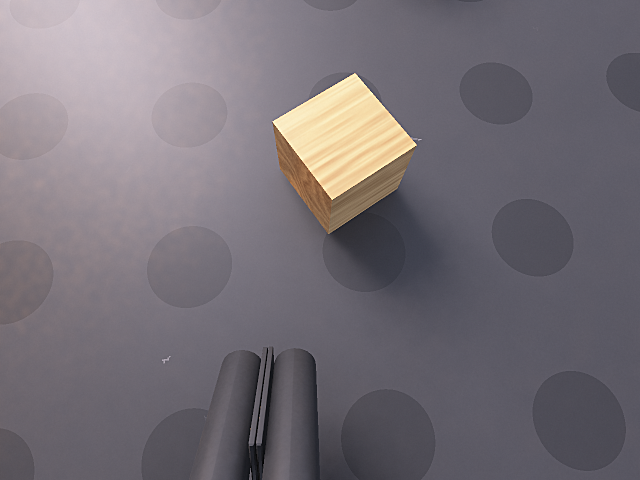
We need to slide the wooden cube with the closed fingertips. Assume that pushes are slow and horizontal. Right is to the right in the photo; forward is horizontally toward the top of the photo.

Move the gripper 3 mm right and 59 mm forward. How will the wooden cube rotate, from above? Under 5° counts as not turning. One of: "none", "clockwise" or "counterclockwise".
clockwise

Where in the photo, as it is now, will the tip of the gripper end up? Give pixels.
(287, 137)

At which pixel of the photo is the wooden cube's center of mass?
(340, 158)

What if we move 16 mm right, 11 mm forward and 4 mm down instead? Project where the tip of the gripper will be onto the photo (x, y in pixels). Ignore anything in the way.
(336, 318)

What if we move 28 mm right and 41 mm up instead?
(439, 356)

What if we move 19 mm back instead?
(266, 456)

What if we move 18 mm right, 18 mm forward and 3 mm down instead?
(345, 288)
